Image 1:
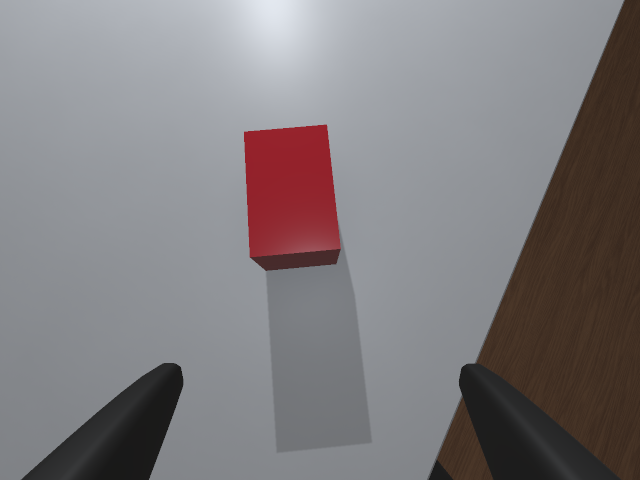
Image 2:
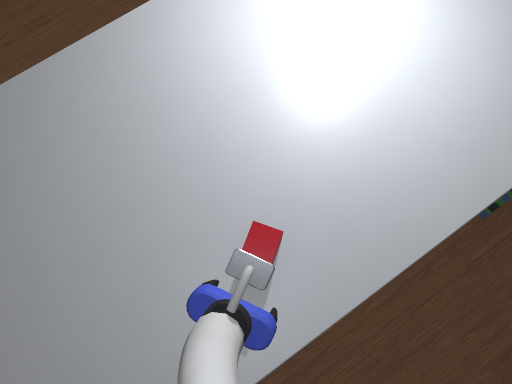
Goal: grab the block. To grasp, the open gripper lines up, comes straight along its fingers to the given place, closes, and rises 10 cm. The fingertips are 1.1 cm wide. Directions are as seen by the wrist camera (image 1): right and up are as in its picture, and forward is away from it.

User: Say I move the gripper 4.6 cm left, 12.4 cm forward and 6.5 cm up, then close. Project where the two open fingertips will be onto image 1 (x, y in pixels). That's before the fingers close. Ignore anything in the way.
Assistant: [189, 215] and [323, 215]

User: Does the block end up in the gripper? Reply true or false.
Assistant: false

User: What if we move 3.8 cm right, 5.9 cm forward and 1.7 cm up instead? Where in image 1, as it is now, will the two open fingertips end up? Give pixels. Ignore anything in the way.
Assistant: [301, 297] and [485, 297]

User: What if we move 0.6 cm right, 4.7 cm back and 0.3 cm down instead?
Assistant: [117, 477] and [581, 478]
